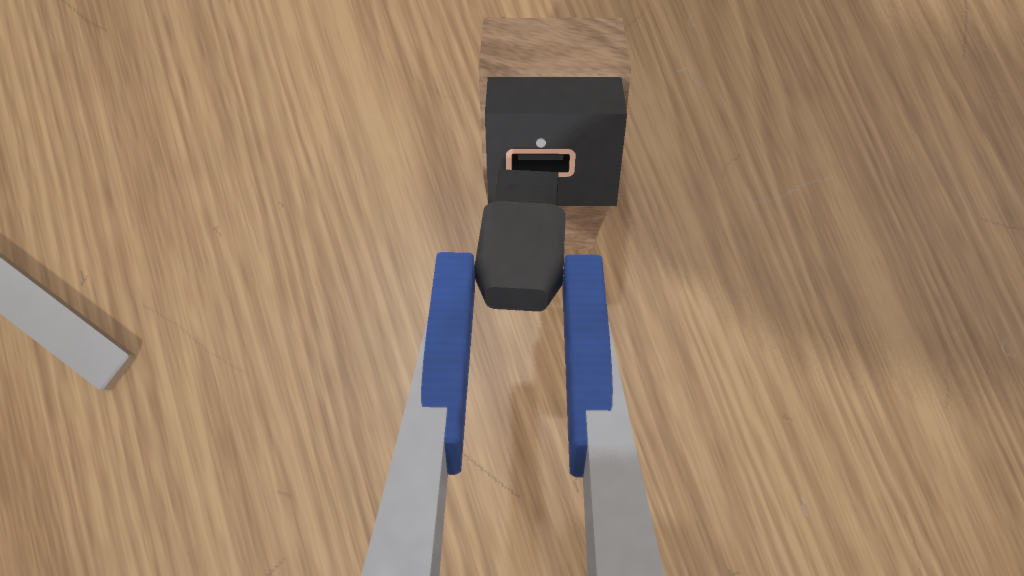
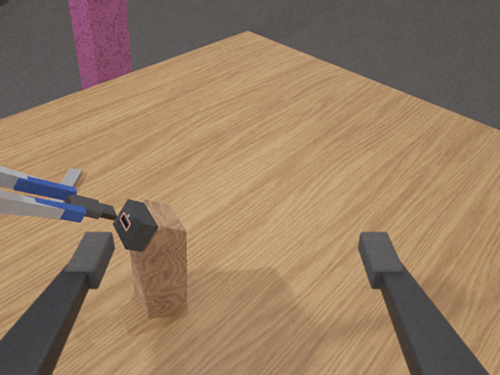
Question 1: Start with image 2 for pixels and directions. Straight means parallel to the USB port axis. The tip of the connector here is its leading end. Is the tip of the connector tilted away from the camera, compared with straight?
No
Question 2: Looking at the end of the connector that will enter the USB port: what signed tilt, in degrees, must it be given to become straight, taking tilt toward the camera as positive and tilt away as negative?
-3°
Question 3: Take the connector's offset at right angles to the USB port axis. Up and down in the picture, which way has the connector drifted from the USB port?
Up
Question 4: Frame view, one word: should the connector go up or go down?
down
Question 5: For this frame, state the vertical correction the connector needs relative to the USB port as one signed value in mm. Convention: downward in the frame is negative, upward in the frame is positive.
-4.2 mm
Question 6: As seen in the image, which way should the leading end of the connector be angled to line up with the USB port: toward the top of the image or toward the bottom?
top
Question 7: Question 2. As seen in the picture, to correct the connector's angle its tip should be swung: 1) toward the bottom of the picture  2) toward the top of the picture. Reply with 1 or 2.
2
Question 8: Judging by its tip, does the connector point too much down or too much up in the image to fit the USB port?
down
